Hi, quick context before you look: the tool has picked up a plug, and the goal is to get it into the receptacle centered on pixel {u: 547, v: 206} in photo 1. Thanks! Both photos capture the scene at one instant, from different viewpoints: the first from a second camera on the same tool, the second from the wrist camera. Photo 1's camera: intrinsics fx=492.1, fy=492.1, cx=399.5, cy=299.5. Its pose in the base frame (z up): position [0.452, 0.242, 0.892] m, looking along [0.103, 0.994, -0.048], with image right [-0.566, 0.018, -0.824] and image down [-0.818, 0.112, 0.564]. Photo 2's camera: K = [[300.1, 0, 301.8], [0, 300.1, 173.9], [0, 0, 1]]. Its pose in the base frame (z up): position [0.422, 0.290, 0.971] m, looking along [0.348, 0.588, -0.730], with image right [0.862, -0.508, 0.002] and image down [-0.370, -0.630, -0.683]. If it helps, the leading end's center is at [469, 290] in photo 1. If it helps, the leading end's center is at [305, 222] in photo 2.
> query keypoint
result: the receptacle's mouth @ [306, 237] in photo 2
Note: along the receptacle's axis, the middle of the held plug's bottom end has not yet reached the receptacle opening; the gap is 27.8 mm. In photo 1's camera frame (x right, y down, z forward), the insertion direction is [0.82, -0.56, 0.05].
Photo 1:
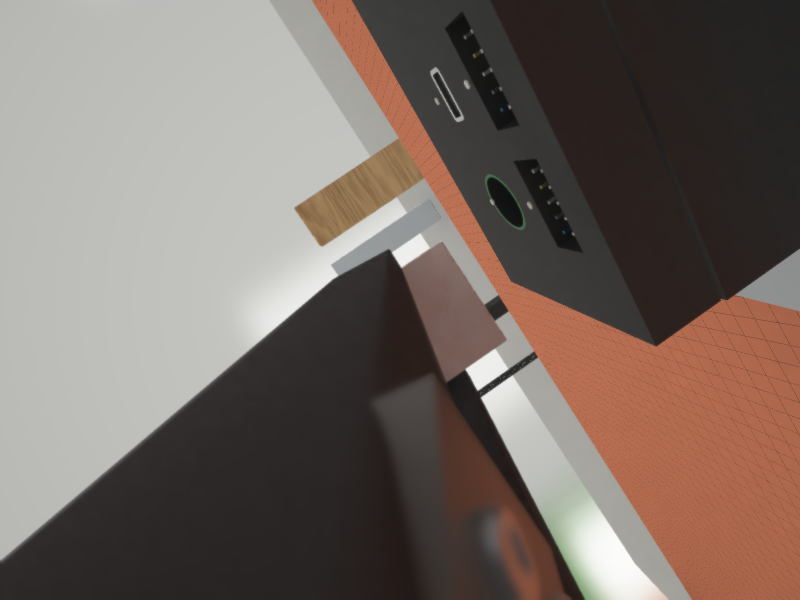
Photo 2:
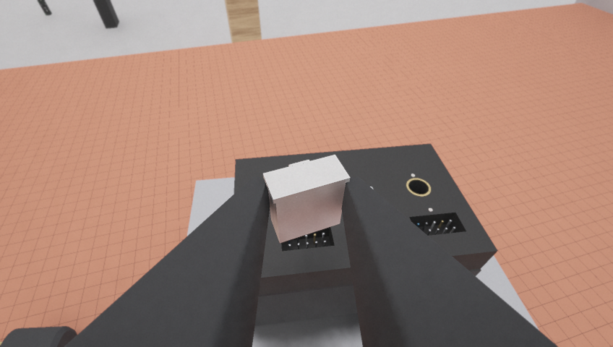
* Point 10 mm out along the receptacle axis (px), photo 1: [512, 230]
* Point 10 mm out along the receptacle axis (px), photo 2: [307, 225]
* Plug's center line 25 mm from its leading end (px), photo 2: [306, 178]
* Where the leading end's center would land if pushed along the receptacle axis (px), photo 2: [304, 256]
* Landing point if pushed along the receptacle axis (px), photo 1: [575, 217]

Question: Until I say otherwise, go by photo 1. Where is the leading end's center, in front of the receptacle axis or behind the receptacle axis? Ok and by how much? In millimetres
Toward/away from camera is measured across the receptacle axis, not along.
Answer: In front, 8.4 mm

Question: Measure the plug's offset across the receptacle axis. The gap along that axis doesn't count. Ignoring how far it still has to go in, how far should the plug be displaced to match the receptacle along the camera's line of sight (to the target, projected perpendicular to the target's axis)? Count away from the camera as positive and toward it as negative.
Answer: +8.4 mm

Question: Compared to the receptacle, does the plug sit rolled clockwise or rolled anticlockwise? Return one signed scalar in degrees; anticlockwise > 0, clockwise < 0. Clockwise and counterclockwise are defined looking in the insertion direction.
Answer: +14

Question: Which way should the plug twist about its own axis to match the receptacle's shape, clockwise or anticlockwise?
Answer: Clockwise

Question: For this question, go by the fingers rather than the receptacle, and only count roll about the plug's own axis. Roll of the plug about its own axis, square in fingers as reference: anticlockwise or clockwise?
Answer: Anticlockwise

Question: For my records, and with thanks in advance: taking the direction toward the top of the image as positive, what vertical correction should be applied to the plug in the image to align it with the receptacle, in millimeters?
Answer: +5.5 mm

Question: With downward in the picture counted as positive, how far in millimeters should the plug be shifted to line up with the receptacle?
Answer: -5.5 mm

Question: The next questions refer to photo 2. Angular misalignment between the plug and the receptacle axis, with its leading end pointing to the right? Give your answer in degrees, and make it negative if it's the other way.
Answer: 0
